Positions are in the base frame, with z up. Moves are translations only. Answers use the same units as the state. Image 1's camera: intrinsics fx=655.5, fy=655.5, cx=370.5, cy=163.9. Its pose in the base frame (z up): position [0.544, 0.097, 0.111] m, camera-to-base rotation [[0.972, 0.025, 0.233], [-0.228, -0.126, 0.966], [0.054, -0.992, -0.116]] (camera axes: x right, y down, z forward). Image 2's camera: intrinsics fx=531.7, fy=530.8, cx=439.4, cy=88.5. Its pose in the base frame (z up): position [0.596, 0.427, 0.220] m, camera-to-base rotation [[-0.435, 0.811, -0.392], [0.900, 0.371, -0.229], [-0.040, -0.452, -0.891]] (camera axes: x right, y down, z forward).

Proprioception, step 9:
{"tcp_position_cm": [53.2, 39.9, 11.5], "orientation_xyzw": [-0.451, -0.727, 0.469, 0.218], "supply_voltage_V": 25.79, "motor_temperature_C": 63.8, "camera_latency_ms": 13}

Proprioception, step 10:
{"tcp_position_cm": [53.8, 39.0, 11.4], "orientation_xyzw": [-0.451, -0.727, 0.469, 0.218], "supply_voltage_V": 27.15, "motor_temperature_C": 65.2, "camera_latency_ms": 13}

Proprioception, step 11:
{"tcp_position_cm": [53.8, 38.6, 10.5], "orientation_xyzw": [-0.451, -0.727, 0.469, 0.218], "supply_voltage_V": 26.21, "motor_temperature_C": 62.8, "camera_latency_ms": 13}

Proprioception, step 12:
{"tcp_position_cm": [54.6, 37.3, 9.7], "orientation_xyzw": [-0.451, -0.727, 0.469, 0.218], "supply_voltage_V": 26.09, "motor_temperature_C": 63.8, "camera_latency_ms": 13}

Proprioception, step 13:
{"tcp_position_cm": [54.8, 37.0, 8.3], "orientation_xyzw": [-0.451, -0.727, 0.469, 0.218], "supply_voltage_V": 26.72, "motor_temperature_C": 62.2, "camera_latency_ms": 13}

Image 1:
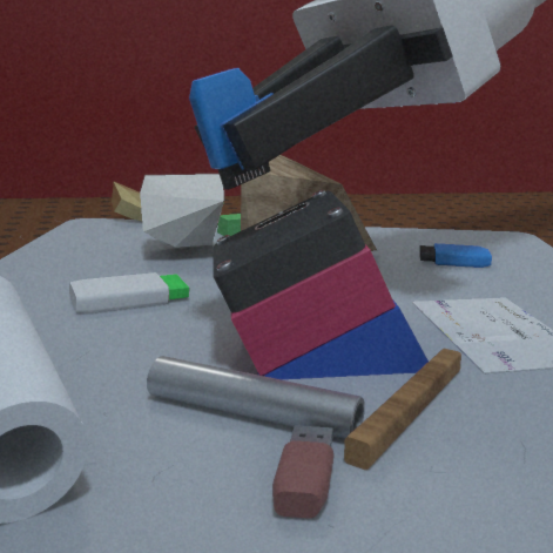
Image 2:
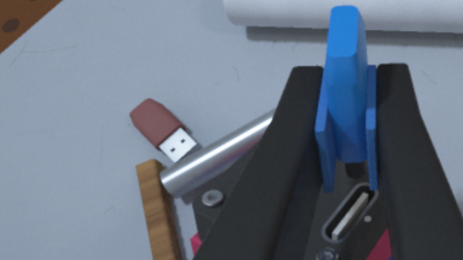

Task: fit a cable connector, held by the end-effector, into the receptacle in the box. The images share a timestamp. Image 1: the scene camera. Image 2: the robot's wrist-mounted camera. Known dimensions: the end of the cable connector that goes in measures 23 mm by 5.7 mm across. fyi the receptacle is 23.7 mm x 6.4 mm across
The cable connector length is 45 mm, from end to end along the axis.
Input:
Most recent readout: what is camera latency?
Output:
13 ms
